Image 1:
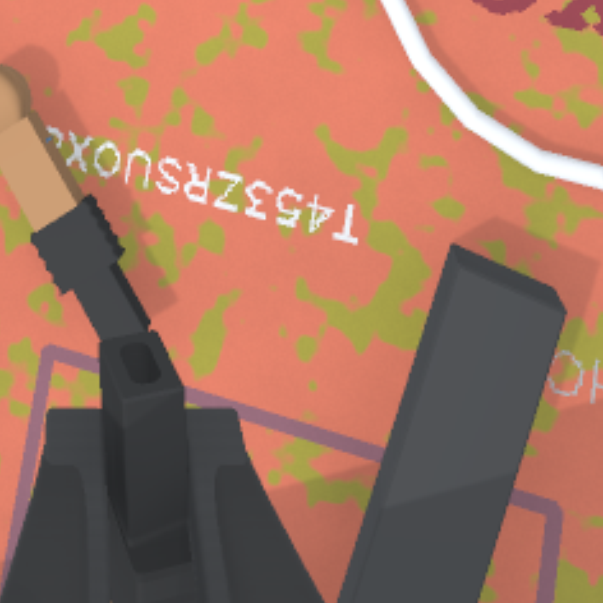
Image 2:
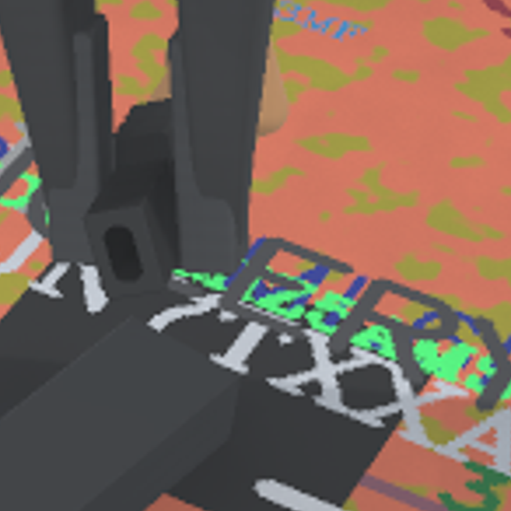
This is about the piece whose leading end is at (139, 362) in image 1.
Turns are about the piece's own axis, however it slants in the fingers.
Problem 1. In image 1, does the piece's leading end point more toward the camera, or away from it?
toward
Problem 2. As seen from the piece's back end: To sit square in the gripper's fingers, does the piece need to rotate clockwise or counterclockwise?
counterclockwise
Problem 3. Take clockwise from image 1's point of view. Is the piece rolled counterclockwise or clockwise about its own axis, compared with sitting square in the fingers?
counterclockwise
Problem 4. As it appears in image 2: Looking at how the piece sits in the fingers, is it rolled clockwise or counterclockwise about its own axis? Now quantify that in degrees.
13° counterclockwise
